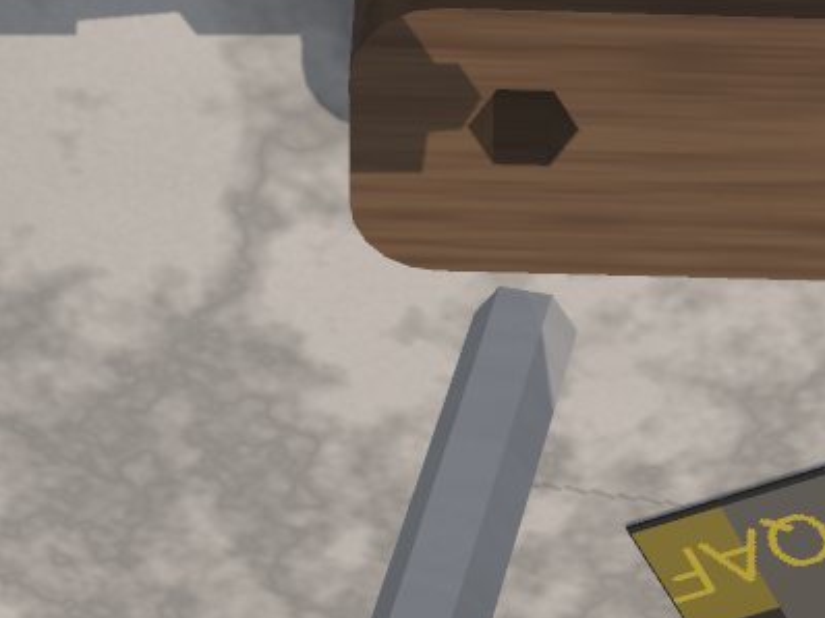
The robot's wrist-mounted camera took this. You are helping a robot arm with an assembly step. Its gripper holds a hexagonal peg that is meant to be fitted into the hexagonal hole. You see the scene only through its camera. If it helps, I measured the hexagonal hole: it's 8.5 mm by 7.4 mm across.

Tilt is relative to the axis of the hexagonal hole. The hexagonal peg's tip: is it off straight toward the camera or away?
Toward, by 4°.

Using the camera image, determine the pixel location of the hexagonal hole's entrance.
(523, 129)

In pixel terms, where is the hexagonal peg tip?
(525, 321)

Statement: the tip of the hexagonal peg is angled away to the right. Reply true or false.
true

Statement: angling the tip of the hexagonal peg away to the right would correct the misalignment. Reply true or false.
false

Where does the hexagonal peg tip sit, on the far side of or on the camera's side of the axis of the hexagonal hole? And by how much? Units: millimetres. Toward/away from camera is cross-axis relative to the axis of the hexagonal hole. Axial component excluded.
2.6 mm to the camera's side

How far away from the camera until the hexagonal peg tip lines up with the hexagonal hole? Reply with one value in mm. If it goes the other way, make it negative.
2.6

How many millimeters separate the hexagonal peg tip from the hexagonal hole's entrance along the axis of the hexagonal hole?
24.2 mm

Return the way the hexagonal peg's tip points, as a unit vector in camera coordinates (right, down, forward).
[0.24, -0.70, 0.68]

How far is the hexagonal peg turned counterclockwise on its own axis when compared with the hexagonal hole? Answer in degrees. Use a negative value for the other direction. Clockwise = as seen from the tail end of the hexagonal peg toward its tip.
2

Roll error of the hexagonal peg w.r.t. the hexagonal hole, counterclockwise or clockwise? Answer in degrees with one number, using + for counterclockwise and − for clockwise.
2

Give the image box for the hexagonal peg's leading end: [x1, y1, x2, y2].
[477, 287, 574, 356]
